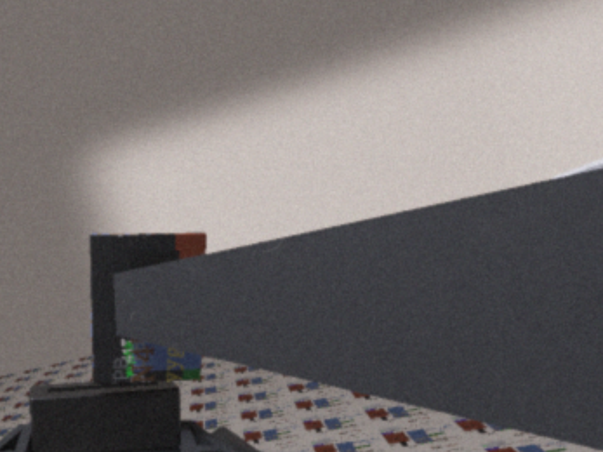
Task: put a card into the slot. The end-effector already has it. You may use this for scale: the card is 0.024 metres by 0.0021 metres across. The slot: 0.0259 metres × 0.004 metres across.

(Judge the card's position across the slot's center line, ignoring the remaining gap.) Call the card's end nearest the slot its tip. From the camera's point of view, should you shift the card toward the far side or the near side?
The far side

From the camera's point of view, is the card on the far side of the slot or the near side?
The near side

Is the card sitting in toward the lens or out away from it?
in

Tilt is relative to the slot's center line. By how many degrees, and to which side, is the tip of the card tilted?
2° to the left

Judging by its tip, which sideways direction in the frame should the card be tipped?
Right

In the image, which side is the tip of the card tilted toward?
Left

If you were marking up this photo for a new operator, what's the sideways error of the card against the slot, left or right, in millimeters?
Right, 10.0 mm

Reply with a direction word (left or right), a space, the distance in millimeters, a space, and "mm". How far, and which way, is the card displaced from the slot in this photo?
right 10.0 mm

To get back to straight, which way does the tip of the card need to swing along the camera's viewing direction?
Toward the camera

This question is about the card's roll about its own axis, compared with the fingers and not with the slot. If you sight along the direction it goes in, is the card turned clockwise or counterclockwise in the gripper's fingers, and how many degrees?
Counterclockwise, 30 degrees

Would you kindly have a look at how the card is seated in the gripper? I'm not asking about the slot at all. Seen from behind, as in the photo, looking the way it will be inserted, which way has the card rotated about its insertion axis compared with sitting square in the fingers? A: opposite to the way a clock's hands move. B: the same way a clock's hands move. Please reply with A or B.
A

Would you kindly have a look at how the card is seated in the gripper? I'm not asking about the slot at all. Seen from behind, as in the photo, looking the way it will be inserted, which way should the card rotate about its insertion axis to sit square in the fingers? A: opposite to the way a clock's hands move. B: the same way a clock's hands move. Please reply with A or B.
B
